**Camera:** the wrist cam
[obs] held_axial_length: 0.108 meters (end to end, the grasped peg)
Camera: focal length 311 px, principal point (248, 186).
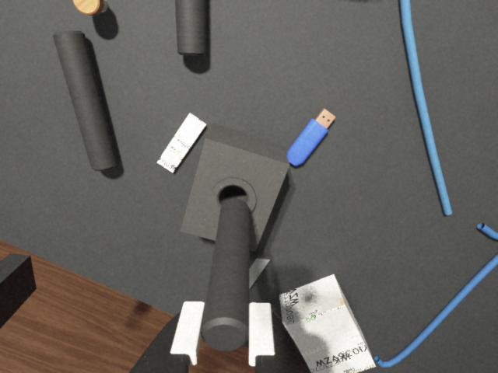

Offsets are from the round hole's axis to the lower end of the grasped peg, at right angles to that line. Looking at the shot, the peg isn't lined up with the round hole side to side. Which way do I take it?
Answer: Left
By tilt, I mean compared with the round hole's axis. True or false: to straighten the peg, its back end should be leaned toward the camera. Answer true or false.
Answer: true
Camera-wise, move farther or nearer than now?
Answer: Nearer
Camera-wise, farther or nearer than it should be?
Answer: Farther
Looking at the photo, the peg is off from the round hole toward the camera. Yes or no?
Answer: No
